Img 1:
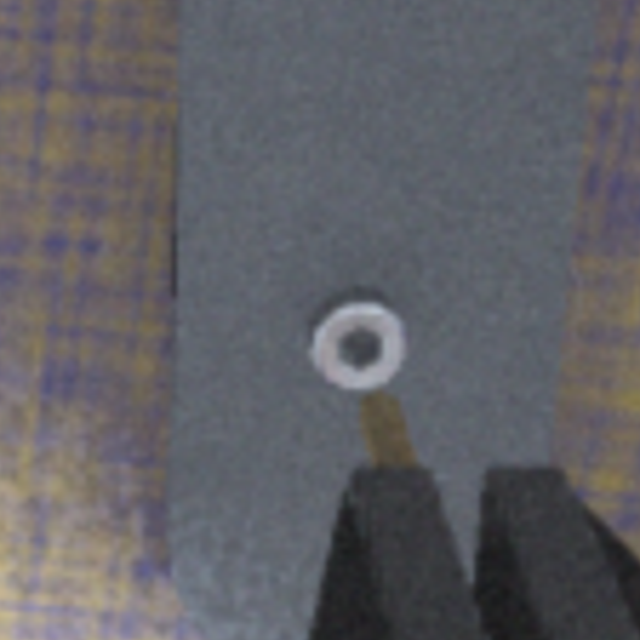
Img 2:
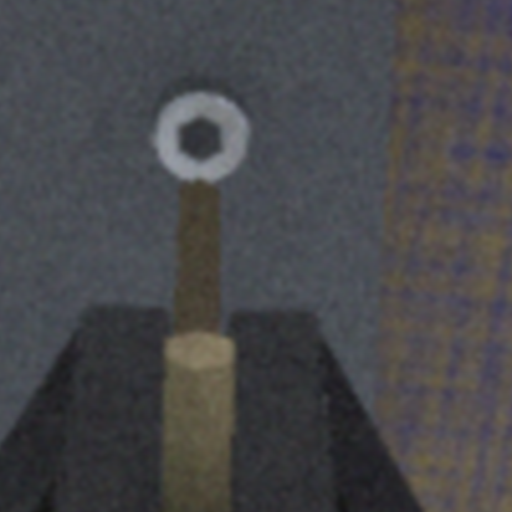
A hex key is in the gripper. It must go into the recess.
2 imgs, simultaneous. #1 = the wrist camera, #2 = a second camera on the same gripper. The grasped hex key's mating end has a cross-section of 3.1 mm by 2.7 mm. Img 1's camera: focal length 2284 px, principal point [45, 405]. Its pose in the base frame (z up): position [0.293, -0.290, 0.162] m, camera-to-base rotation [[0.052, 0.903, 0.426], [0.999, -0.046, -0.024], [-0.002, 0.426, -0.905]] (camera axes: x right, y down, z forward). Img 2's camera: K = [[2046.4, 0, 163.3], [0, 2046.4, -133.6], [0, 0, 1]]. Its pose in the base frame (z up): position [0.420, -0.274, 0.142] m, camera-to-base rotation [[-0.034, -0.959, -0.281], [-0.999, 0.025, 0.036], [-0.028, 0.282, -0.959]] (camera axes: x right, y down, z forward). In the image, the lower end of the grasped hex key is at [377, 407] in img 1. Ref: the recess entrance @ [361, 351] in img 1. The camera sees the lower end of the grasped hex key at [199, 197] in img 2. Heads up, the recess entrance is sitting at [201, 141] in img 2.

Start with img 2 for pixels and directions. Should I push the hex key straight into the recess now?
Yes. It's lined up and straight, so guide it straight in.
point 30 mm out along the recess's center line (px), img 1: [421, 549]
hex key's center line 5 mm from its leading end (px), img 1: [387, 439]
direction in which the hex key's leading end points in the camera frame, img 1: [0.01, -0.43, 0.90]
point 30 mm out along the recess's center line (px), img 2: [195, 361]
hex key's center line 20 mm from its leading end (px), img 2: [196, 352]
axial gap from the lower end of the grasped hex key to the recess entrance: 9.3 mm
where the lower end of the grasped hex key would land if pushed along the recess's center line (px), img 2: [200, 139]
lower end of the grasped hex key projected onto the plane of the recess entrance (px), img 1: [361, 353]
